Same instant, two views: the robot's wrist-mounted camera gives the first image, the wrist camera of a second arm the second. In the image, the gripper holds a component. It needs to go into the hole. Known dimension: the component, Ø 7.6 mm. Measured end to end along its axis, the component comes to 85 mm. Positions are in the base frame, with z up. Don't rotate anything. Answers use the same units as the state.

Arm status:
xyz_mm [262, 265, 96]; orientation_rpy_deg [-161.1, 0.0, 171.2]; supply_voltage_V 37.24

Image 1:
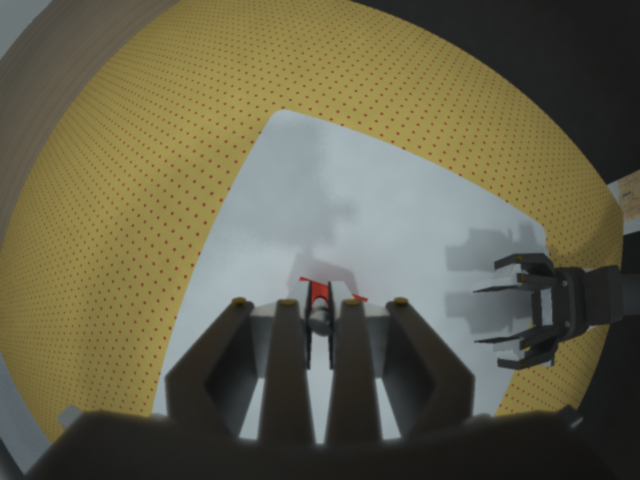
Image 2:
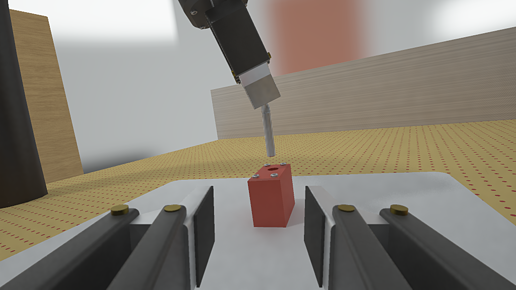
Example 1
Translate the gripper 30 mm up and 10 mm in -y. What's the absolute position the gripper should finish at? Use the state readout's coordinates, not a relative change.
[262, 255, 126]
